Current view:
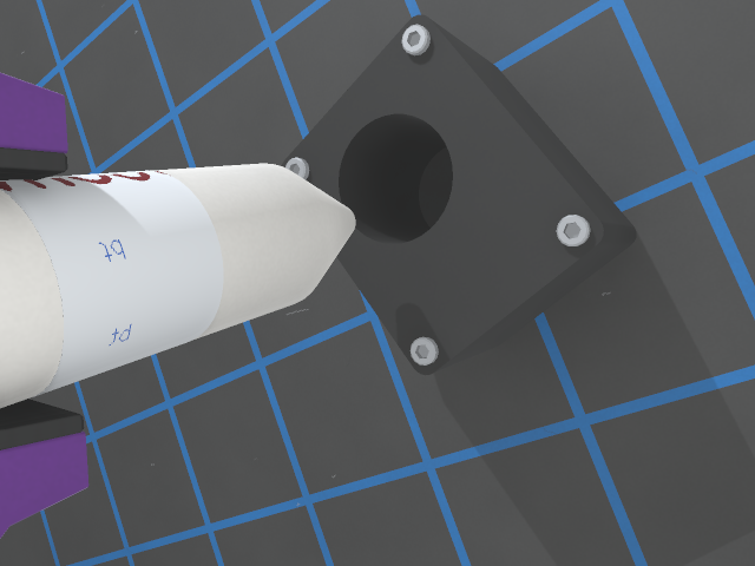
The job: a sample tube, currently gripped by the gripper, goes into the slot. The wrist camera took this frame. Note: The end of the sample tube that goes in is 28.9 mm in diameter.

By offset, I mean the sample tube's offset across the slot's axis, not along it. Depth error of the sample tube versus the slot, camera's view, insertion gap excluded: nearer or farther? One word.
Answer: farther

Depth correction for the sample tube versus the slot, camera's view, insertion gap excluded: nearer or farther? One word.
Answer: nearer

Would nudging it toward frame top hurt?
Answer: No

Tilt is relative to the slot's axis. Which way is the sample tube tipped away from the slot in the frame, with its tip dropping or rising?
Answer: rising

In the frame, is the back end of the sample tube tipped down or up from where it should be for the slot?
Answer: down

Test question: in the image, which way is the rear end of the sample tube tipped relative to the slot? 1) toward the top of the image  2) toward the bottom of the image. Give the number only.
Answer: 2
